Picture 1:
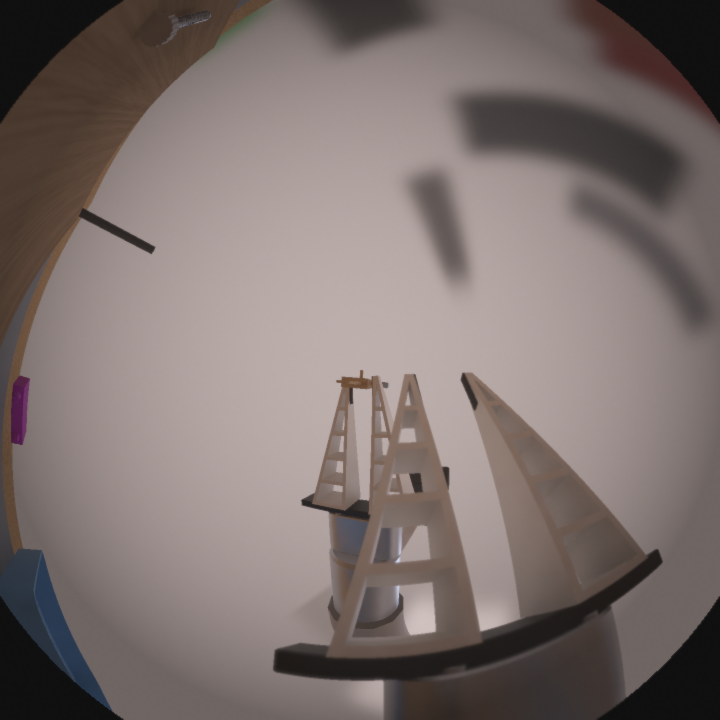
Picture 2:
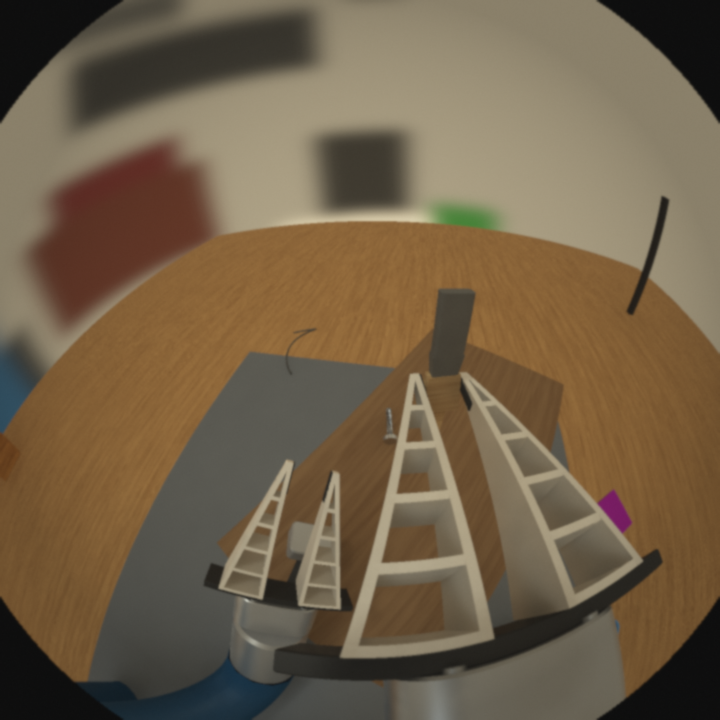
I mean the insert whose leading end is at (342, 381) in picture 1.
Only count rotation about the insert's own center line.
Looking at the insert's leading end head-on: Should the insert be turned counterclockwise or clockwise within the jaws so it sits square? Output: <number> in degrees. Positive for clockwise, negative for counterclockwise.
-6
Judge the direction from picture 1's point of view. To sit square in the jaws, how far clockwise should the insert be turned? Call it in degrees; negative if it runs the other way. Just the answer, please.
-6
